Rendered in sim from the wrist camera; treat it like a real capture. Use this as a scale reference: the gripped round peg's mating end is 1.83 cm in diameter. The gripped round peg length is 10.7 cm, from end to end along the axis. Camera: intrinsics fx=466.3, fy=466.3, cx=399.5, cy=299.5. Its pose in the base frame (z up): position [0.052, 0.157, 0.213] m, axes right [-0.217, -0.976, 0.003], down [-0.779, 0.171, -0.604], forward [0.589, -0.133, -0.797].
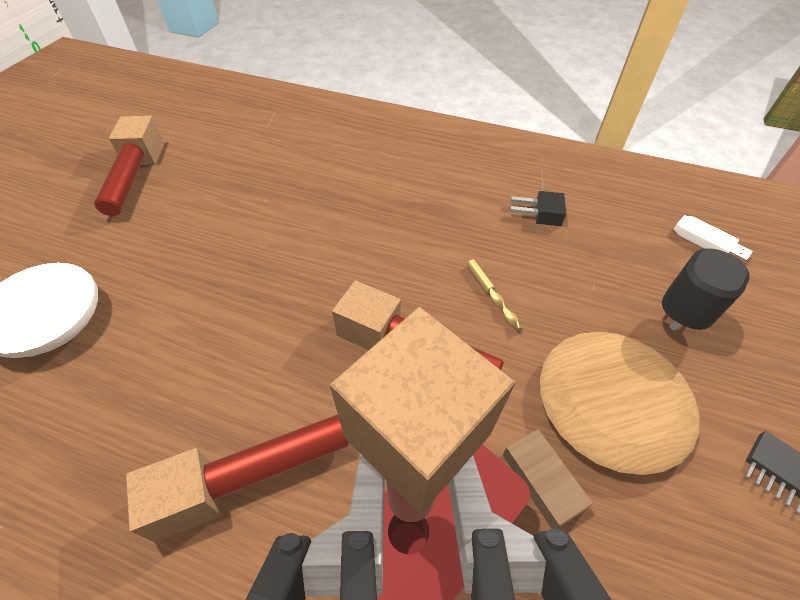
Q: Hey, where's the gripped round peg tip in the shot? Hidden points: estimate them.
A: [410, 497]
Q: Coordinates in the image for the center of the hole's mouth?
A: [408, 531]
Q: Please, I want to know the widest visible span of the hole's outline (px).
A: 45
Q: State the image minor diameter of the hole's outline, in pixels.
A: 41
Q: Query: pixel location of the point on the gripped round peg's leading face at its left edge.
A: [391, 497]
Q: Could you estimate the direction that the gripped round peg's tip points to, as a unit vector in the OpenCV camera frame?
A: [-0.01, 0.57, 0.82]
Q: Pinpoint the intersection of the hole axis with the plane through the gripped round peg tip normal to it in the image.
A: [410, 512]
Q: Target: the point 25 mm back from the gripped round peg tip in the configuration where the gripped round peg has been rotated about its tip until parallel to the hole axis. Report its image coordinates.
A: [412, 479]
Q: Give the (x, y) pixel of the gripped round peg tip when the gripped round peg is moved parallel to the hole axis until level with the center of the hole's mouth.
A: [409, 518]
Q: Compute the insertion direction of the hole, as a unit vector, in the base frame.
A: [0.00, 0.00, -1.00]
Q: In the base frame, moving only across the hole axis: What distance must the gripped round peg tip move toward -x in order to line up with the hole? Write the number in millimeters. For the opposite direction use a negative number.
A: 5.2
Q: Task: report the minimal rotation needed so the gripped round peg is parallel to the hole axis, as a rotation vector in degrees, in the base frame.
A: [0, 2, 0]
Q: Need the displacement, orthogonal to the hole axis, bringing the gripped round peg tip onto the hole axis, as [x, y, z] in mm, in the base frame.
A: [-5.2, 1.5, 0.0]
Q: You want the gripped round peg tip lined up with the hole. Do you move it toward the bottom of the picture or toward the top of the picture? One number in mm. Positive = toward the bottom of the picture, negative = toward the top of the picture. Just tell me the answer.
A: 5.4
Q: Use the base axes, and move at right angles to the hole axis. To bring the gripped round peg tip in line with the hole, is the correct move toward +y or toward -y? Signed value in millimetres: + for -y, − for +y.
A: -1.5
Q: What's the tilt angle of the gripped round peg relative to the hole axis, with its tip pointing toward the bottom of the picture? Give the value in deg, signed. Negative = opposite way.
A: -2
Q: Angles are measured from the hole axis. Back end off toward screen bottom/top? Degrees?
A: Toward screen bottom, 2°
